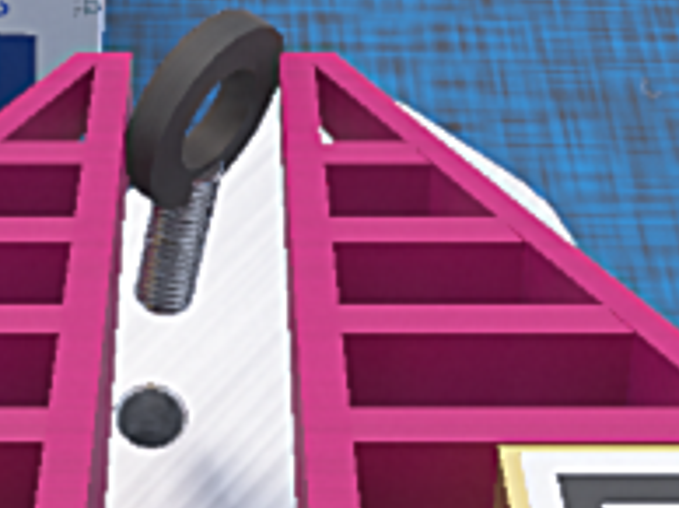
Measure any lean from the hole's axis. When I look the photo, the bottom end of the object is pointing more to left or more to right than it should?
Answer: left
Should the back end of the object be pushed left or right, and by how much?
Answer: Left, 5°
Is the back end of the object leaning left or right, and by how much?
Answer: Right, 5°
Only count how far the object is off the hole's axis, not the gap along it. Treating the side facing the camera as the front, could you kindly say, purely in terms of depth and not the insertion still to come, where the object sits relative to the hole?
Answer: Behind it
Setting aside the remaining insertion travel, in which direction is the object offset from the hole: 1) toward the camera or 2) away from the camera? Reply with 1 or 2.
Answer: 2
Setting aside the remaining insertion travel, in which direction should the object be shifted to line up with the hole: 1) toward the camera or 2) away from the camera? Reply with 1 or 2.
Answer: 1
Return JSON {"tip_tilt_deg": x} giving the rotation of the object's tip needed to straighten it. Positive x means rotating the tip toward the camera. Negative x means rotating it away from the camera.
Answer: {"tip_tilt_deg": -10}
